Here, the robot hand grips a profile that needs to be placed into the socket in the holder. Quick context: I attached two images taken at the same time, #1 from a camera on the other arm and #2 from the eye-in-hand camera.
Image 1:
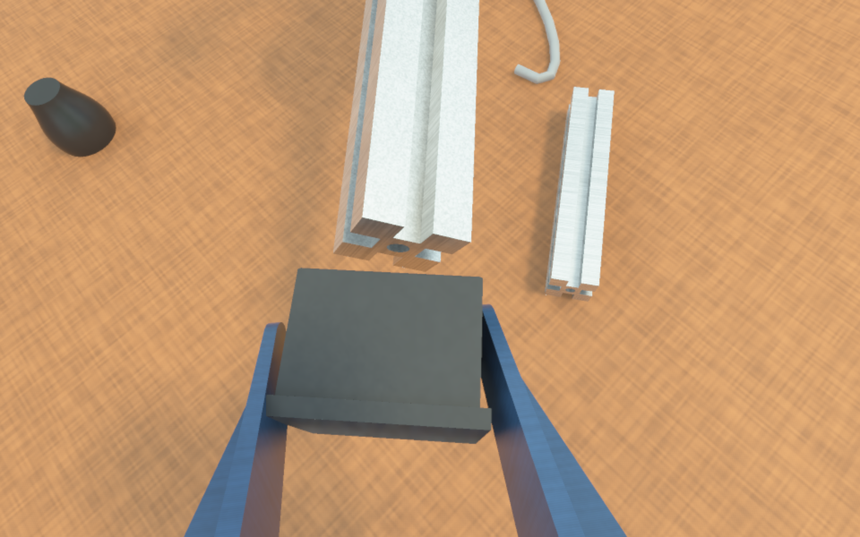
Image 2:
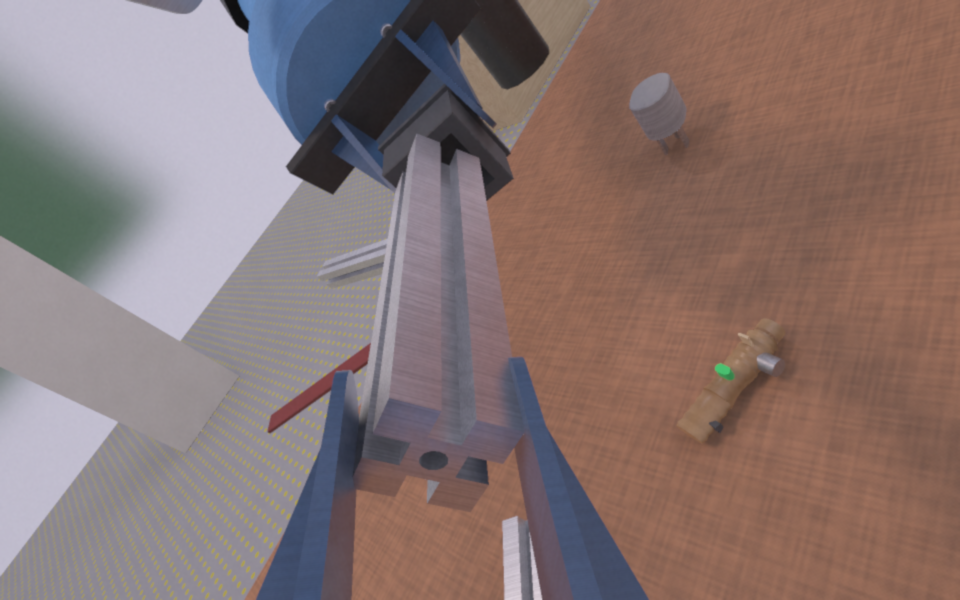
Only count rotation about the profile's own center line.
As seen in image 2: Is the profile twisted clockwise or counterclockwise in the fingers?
Clockwise
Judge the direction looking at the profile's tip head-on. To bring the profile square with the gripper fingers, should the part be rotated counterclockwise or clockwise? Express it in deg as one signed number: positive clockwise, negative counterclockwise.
23
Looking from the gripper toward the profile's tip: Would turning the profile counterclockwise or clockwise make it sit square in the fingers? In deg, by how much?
Counterclockwise, 23°
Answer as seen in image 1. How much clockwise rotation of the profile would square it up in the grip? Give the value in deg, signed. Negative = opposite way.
23
